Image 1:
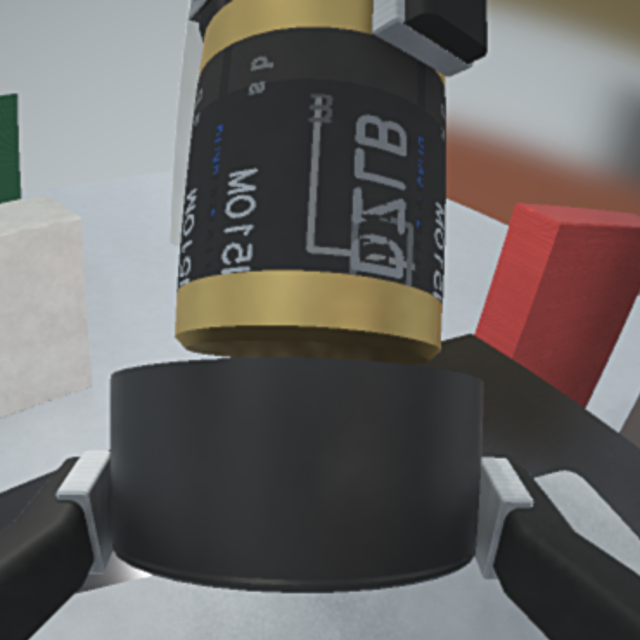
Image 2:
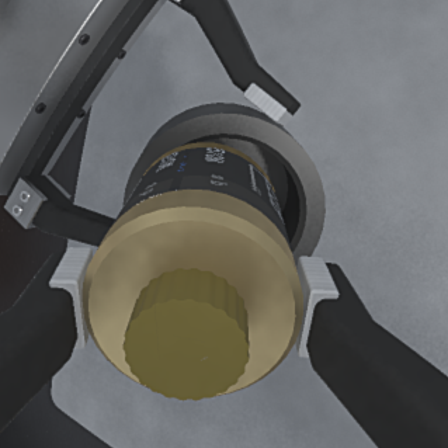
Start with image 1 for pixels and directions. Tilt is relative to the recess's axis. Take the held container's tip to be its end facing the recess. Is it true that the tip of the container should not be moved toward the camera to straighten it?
No

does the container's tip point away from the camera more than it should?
yes

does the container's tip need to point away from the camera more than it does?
no

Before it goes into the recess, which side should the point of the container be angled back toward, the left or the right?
It should be angled back toward the right.

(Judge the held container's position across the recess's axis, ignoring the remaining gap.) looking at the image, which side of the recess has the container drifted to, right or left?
right

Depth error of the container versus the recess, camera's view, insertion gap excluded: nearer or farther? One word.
nearer

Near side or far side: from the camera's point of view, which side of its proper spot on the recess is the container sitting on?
Near side
